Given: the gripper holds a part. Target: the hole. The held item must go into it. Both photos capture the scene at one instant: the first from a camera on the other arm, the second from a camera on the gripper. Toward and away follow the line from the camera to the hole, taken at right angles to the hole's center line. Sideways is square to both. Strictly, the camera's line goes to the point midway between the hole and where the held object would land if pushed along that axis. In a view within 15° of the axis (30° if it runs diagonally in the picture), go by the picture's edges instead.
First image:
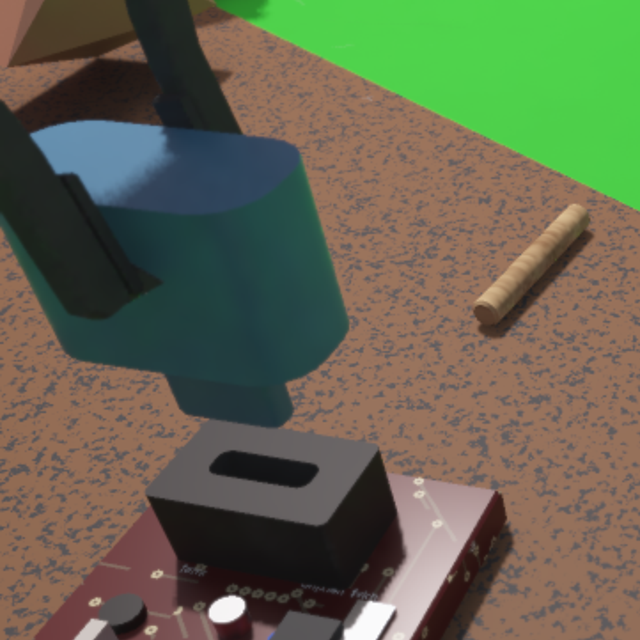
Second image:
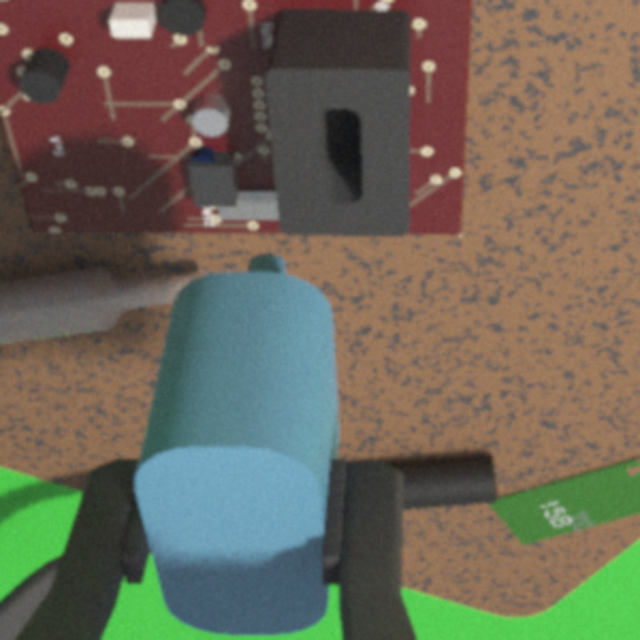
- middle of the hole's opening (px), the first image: [263, 468]
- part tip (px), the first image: [238, 412]
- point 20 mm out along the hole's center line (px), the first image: [223, 366]
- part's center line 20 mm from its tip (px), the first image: [189, 289]
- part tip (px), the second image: [270, 295]
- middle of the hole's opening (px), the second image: [341, 157]
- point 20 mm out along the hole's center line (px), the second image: [333, 259]
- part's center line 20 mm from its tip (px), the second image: [254, 420]
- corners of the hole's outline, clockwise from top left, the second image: [317, 108], [360, 109], [363, 203], [323, 203]
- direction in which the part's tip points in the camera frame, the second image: [0.00, -0.63, 0.77]
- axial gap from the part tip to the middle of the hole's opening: 19.6 mm
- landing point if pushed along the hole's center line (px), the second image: [283, 195]
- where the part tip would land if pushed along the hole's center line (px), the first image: [277, 513]
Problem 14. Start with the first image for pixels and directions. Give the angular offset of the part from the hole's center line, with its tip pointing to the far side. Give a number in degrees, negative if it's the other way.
-0.1
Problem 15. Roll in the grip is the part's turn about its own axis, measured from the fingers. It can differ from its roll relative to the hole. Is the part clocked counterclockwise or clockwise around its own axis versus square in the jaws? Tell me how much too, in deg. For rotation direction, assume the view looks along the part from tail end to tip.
0.0°
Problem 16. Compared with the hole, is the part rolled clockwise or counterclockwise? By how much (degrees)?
0.0°
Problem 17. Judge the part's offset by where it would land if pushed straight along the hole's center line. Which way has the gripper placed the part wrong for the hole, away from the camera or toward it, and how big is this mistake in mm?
Toward the camera, 11.4 mm.
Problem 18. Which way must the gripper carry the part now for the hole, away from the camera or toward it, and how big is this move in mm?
Away from the camera, 11.4 mm.
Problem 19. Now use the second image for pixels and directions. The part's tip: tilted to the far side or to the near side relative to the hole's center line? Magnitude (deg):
0.2° to the far side
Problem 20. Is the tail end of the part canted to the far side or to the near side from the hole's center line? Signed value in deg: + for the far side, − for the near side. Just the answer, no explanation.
-0.2
